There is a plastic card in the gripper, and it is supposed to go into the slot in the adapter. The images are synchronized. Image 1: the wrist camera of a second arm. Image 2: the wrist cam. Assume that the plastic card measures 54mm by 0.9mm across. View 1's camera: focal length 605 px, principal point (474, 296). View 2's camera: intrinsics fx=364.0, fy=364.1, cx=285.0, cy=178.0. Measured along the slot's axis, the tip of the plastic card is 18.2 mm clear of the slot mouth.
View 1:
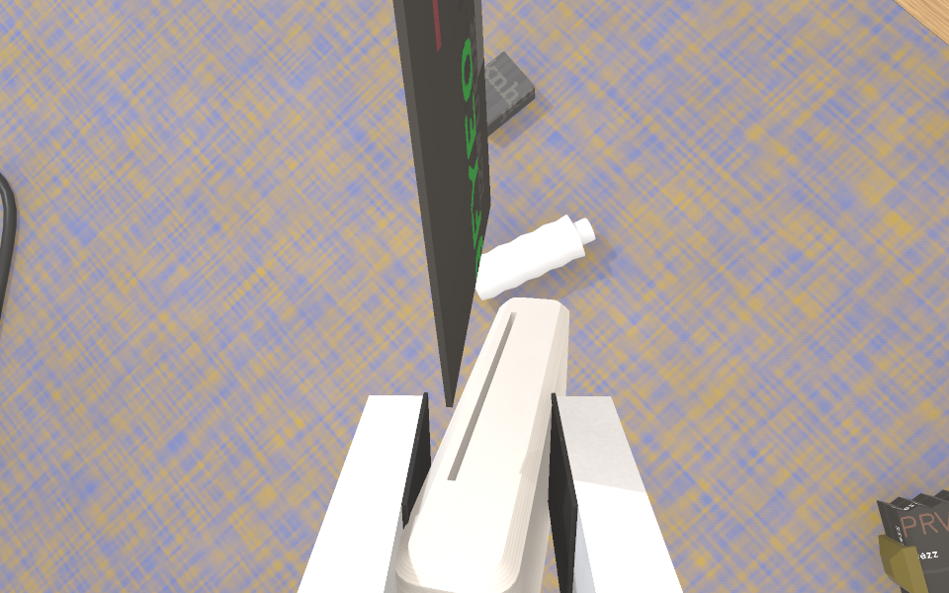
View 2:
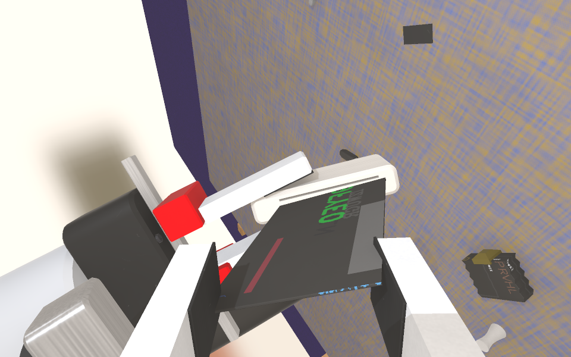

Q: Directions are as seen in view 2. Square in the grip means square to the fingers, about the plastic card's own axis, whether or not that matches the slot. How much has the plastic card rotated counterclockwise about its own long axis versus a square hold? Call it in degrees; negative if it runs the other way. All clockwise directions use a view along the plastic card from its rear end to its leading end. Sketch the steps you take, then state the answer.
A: Across its leading end, its midline runs from (282, 205) to (382, 178)
Square in the fingers, that would run from (279, 190) to (384, 196)
So it's rolled about 19° counterclockwise
Final answer: 19
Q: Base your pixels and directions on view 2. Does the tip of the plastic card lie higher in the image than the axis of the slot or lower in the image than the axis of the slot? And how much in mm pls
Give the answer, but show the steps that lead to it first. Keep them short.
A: Leading end at (330, 193), slot at (328, 188)
Gap along the axis ≈ 18.2 mm
Pushed straight in, it lands at (327, 183)
Its miss has a component of 4.6 px toward the top of the picture
Scale that way ≈ 1.82 px/mm
Offset = 4.6 / 1.82 = 2.5 mm
Final answer: Higher, 2.5 mm
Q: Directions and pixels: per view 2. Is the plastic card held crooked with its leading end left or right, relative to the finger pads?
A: Right
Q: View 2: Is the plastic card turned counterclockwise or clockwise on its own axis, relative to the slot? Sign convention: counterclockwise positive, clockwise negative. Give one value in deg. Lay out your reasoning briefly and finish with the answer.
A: Across its leading end, its midline runs from (282, 205) to (382, 178)
Matched to the slot, that would run from (281, 201) to (383, 184)
So it's rolled about 6° counterclockwise
Final answer: 6
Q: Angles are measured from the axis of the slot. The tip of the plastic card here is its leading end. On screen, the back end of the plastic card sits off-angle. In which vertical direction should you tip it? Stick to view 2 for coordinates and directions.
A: Up
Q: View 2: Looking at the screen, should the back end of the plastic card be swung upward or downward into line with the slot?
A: upward
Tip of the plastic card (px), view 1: (473, 286)
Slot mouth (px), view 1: (489, 378)
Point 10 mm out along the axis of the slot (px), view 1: (488, 330)
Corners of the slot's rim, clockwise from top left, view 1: (510, 314), (516, 314), (457, 476), (448, 474)
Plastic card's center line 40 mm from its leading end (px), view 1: (454, 43)
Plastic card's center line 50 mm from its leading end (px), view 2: (309, 239)
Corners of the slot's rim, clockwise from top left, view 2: (280, 198), (376, 175), (376, 178), (281, 201)
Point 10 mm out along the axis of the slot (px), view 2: (329, 193)
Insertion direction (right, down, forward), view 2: [0.04, -0.23, 0.97]
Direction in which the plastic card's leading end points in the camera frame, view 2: [0.26, -0.30, 0.92]
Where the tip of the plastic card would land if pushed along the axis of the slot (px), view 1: (475, 376)
